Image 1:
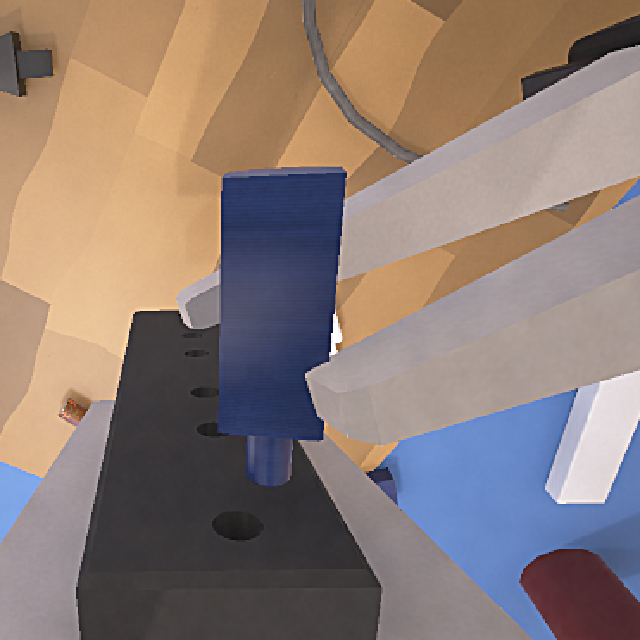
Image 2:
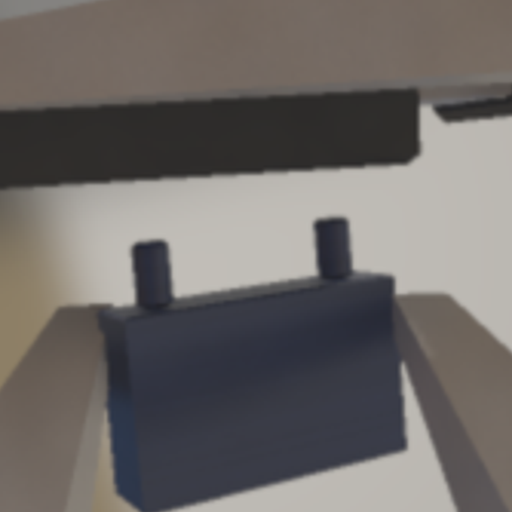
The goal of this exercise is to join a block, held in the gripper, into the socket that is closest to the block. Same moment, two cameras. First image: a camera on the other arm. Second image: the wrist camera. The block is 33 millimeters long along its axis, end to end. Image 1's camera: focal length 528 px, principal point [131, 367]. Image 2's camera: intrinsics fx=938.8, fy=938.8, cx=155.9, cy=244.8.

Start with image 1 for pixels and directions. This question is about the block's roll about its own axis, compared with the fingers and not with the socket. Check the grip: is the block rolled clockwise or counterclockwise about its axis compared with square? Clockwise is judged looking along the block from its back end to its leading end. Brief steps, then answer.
Across its leading end, its midline runs from [252, 424] to [287, 427]
Square in the fingers, that would run from [253, 428] to [285, 423]
So it's rolled about 26° clockwise
Answer: Clockwise
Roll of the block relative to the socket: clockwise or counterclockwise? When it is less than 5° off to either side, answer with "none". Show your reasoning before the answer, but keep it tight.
Across its leading end, its midline runs from [252, 424] to [287, 427]
Matched to the socket, that would run from [252, 426] to [287, 425]
So it's rolled about 12° clockwise
Answer: Clockwise
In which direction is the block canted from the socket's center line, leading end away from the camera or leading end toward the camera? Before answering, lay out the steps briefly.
If it were straight, the block would be seen about 66° from end-on
It's seen about 64° from end-on
Its back end leans 66 - 64 = 2° toward the camera, so its leading end points away from the camera
Answer: Away
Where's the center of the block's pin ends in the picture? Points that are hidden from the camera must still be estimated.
[269, 425]
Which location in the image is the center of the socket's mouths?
[224, 469]
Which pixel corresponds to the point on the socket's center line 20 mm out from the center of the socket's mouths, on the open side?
[224, 332]
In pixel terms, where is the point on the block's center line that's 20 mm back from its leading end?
[277, 278]
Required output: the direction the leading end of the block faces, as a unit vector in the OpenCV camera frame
[0.05, 0.94, 0.35]
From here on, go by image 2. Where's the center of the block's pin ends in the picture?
[243, 228]
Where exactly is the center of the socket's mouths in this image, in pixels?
[221, 175]
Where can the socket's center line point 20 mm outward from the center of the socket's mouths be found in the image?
[228, 321]
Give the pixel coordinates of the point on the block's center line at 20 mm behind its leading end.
[257, 380]
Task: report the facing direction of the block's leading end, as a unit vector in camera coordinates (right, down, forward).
[-0.10, -0.99, -0.08]
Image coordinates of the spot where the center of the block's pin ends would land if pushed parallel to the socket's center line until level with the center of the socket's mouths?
[241, 174]
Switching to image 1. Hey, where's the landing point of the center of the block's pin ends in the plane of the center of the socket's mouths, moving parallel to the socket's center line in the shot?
[268, 471]
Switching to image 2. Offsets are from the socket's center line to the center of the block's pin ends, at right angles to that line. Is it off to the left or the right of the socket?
right
